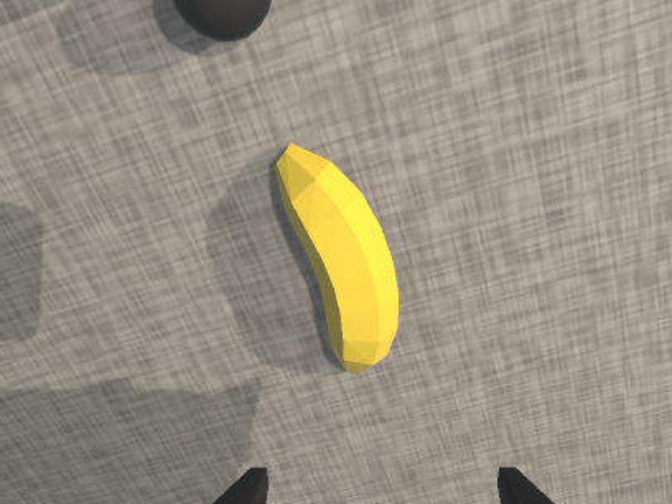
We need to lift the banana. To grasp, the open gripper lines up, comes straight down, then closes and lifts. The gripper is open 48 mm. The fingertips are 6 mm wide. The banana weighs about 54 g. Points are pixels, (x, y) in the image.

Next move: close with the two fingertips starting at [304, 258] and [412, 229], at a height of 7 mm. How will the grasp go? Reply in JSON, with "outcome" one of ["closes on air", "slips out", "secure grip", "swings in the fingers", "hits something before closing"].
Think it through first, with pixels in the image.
Way in: clear.
The fingers overlap it by 21 mm from their tips.
Width at the pads: 32 mm
Once gripped, the pads press on it head-on.
Weight: about 54 g
Center of mass: [347, 271], 9 mm horizontally from the middle of where it's gripped
The pads can hold that.
Answer: {"outcome": "secure grip"}
